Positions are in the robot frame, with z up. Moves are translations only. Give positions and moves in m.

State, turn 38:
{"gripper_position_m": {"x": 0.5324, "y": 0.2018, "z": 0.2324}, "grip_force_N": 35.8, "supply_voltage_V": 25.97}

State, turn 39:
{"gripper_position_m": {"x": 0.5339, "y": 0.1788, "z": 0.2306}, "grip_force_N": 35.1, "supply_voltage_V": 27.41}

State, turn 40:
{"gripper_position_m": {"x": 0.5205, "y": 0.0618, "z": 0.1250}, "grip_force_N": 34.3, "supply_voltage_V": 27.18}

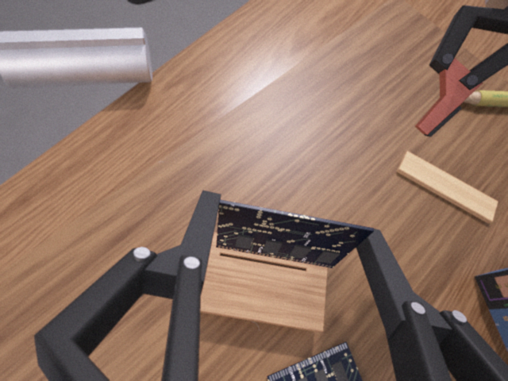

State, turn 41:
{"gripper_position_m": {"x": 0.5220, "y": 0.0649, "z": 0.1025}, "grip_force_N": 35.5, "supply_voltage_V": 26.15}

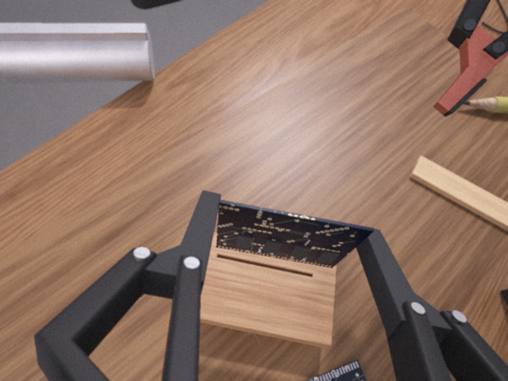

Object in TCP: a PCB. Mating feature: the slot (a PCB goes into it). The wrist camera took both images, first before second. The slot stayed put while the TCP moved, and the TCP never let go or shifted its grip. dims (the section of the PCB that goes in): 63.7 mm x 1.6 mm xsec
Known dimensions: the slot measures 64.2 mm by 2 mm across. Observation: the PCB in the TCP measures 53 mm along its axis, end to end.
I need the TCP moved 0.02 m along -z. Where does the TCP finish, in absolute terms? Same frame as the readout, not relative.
{"x": 0.5220, "y": 0.0649, "z": 0.0825}
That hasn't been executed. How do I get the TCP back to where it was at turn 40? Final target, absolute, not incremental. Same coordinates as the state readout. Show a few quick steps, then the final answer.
Now at {"x": 0.5220, "y": 0.0649, "z": 0.1025}
Move by {"x": -0.0015, "y": -0.0031, "z": 0.0225}
x: 0.5220 - 0.0015 = 0.5205
y: 0.0649 - 0.0031 = 0.0618
z: 0.1025 + 0.0225 = 0.1250
Answer: {"x": 0.5205, "y": 0.0618, "z": 0.1250}
